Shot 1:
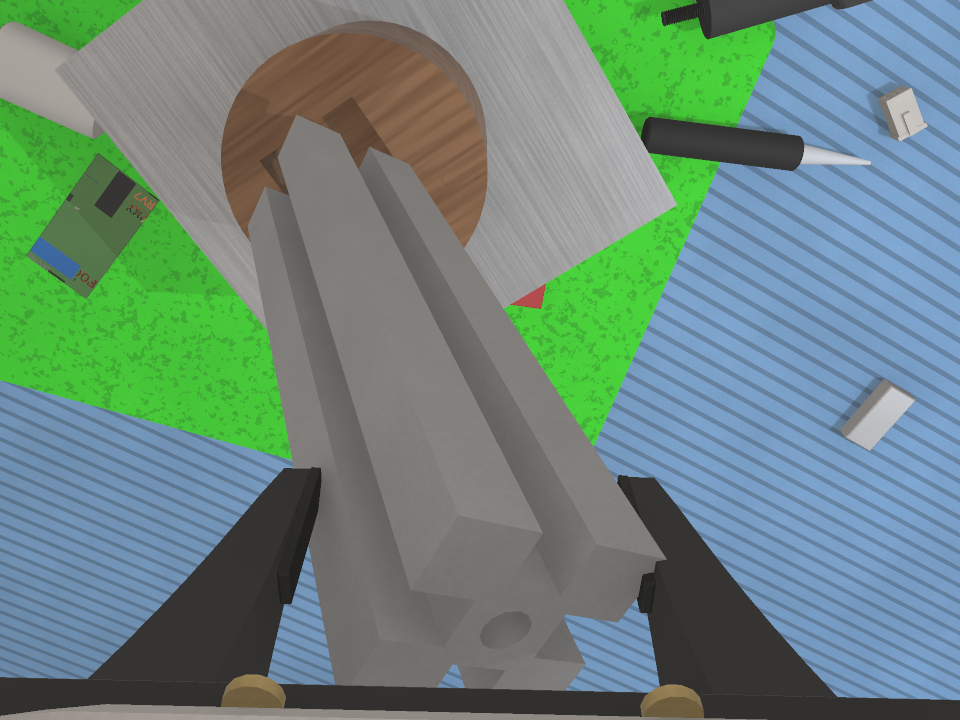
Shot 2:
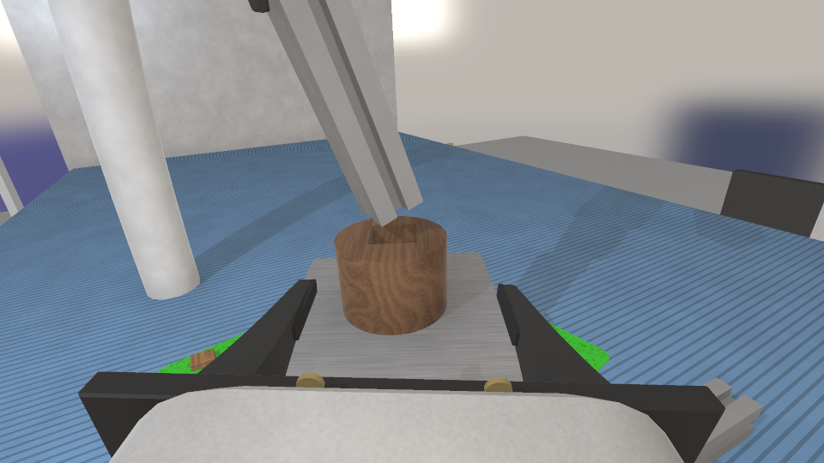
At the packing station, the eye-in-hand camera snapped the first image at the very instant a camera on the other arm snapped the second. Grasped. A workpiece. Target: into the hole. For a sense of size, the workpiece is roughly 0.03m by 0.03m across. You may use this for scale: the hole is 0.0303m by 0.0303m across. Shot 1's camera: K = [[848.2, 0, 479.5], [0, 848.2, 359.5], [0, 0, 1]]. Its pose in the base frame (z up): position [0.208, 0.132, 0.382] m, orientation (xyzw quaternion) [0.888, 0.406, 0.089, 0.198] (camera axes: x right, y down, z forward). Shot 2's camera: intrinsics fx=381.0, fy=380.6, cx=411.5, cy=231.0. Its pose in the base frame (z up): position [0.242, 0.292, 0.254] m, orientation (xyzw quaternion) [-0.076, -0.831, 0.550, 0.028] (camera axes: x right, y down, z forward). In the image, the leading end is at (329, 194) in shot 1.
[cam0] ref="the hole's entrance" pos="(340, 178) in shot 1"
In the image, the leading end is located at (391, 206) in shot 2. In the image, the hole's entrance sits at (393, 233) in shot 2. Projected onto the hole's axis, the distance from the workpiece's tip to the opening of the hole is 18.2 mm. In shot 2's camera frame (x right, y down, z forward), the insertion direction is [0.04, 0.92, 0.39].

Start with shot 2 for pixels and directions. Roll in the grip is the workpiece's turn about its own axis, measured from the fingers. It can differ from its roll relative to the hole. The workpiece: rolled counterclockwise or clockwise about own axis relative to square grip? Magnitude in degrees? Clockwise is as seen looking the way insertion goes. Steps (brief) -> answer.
Across its leading end, its midline runs from (371, 218) to (411, 194)
Square in the fingers, that would run from (378, 221) to (403, 193)
So it's rolled about 28° clockwise
Final answer: Clockwise, 28°
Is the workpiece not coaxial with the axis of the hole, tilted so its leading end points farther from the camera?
Yes
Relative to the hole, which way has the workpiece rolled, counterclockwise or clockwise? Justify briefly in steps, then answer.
Across its leading end, its midline runs from (371, 218) to (411, 194)
Matched to the hole, that would run from (369, 213) to (414, 199)
So it's rolled about 29° counterclockwise
Final answer: Counterclockwise
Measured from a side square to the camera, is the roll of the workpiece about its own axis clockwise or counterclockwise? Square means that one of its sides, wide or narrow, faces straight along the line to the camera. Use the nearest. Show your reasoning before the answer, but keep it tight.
Across its leading end, its midline runs from (371, 218) to (411, 194)
Square to the camera, that would run from (369, 216) to (413, 197)
So it's rolled about 18° counterclockwise
Final answer: Counterclockwise
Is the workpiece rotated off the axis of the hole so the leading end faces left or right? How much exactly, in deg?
Right, 17°
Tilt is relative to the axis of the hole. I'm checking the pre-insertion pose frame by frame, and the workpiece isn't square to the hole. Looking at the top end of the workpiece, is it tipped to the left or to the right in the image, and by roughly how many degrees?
To the left, about 17°
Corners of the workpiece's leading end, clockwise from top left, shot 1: (296, 114), (409, 164), (358, 265), (247, 226)
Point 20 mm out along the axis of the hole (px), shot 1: (327, 196)
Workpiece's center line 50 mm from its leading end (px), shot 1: (367, 290)
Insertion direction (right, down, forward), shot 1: [0.00, -0.42, 0.91]
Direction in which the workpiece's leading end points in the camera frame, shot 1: [-0.30, -0.53, 0.79]
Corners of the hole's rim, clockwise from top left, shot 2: (371, 225), (416, 223), (417, 242), (367, 244)
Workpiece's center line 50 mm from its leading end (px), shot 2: (360, 132)
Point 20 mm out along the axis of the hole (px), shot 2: (391, 203)
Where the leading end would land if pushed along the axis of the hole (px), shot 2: (393, 233)
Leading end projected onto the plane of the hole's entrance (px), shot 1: (340, 177)
